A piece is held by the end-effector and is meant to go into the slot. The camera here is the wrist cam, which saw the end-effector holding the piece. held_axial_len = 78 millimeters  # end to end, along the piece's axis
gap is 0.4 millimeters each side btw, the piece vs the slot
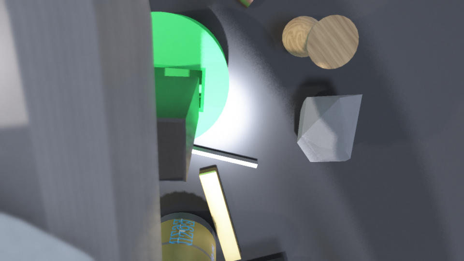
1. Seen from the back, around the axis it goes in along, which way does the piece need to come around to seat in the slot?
Clockwise

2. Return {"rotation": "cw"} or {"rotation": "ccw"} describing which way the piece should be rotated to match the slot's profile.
{"rotation": "cw"}

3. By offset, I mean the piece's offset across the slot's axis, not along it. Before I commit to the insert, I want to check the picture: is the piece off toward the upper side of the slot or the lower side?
It's off toward the lower side in the picture.
